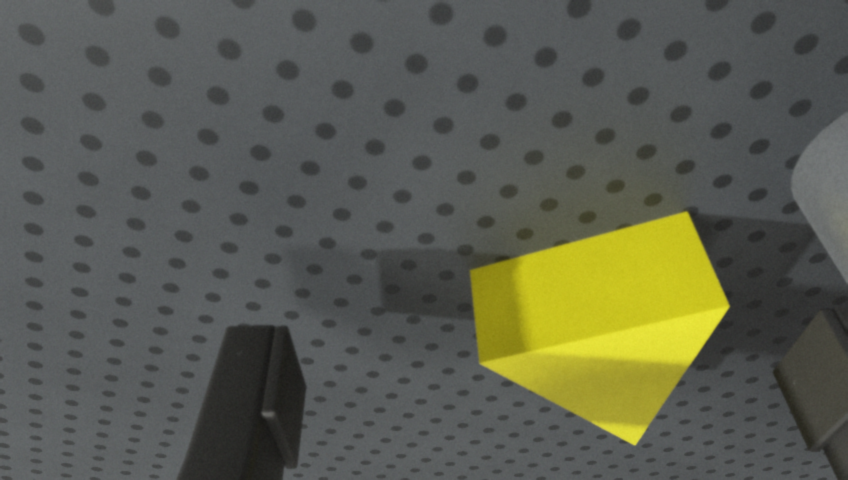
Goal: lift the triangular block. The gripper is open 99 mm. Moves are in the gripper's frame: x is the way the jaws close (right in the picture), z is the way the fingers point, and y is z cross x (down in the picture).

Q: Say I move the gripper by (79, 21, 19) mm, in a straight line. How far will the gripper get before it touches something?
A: About 38 mm
